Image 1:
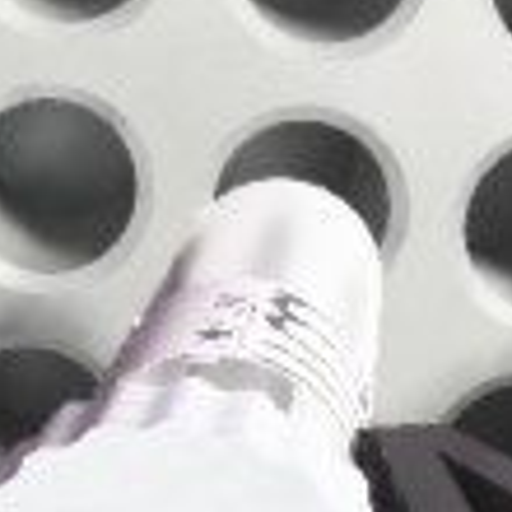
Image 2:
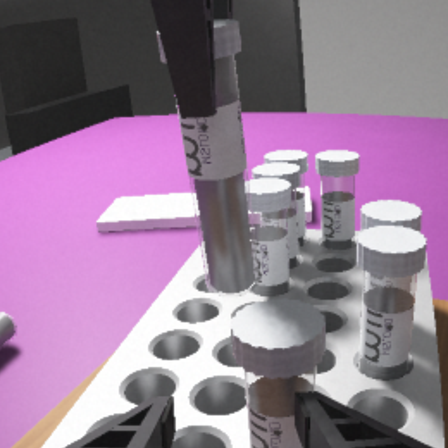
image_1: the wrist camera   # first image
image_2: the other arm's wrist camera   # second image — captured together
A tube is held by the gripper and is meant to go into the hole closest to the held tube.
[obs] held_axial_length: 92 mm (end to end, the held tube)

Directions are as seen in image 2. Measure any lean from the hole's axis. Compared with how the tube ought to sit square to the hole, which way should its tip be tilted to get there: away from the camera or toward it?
Toward it
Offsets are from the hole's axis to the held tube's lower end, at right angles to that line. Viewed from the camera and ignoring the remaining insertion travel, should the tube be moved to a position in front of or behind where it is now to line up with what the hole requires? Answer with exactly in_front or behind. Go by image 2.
behind
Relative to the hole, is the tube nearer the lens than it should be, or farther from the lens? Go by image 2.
Nearer
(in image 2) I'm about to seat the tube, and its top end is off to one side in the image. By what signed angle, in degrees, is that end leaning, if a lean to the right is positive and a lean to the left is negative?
-2°
